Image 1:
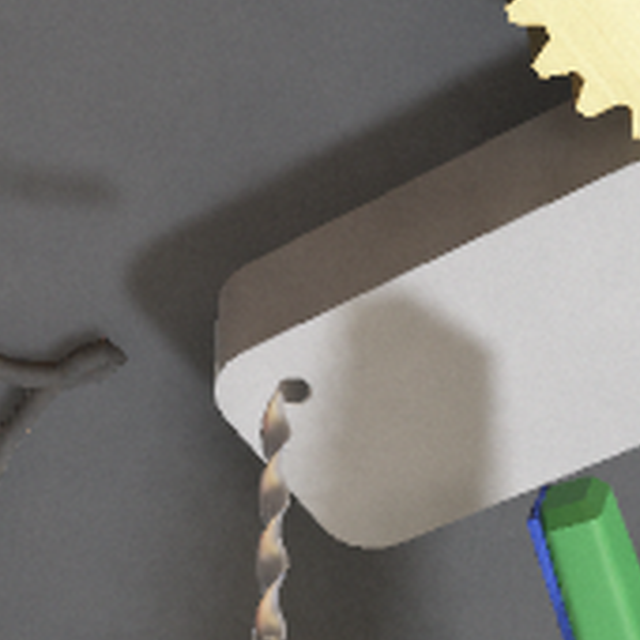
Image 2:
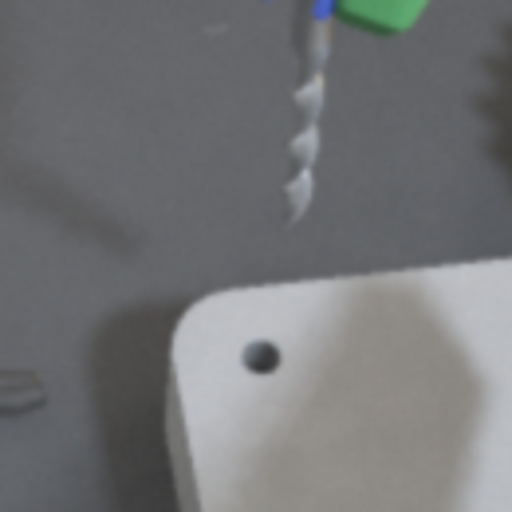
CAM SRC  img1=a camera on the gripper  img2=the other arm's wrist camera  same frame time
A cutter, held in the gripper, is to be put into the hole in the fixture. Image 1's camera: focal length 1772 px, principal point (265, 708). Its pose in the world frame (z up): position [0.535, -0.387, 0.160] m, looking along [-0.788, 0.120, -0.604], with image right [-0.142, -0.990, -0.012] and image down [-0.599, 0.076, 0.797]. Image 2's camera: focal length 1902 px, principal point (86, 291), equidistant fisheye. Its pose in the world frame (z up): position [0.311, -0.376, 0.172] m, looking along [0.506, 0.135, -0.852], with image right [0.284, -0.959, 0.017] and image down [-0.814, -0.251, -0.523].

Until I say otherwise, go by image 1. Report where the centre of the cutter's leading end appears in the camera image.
(277, 401)
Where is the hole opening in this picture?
(292, 392)
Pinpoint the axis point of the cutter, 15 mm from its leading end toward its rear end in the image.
(273, 520)
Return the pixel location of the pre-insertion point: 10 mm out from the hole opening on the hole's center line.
(292, 456)
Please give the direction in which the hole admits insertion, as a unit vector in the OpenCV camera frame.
[0.01, -0.80, 0.60]
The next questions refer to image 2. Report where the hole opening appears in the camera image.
(261, 356)
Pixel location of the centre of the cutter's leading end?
(292, 212)
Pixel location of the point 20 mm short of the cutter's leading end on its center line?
(303, 99)
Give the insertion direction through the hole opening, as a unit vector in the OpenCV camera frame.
[-0.02, 0.52, 0.85]
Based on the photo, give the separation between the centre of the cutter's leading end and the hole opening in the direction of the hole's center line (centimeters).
1.13
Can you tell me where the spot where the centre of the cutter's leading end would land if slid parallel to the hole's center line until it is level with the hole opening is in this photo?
(279, 276)
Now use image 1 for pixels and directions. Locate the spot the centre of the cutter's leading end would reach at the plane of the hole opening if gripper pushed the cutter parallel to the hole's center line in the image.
(278, 327)
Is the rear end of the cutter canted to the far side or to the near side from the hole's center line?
Far side
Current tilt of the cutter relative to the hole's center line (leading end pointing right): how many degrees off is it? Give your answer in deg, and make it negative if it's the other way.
+0.9
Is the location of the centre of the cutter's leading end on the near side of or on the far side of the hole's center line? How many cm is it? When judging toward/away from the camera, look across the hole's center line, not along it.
0.91 cm to the near side
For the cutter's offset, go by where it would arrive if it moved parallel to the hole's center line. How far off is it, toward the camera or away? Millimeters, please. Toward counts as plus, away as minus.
+9.1 mm
